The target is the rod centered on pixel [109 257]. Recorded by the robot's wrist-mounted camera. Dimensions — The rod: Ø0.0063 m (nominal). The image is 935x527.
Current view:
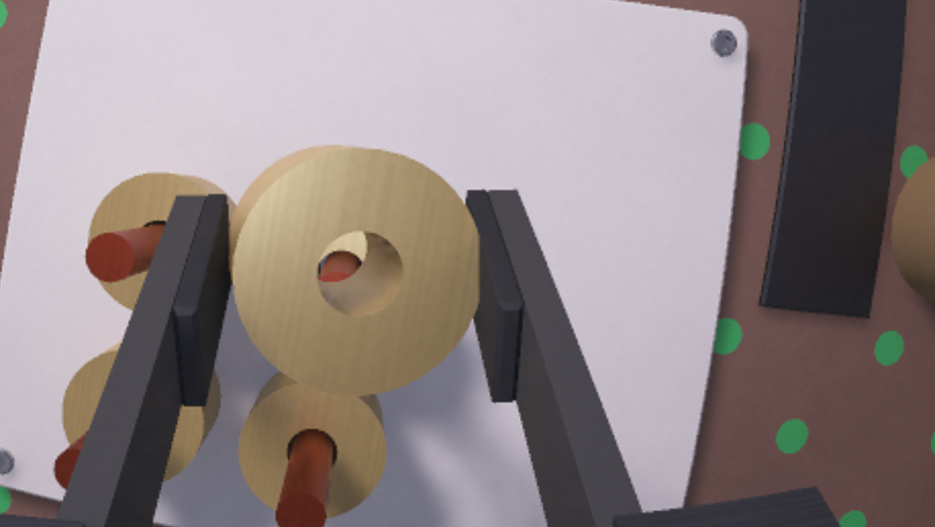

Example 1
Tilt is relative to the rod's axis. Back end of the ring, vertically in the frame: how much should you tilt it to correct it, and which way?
3.5°, up
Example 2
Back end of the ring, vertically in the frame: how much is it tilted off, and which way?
3.5°, down
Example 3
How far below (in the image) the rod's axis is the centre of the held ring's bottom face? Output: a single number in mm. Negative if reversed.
-2.4
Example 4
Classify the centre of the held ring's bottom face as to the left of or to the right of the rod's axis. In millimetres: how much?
right, 28.0 mm
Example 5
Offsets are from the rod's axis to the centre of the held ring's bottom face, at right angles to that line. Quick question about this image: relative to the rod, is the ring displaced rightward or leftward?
It's displaced rightward.
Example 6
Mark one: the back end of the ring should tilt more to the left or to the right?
left
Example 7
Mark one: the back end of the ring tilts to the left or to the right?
right
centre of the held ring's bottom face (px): (331, 247)
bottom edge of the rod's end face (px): (109, 282)
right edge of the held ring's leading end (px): (432, 244)
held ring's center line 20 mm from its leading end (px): (358, 272)
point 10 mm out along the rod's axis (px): (88, 262)
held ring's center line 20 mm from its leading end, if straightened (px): (326, 260)
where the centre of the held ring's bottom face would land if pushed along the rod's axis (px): (333, 242)
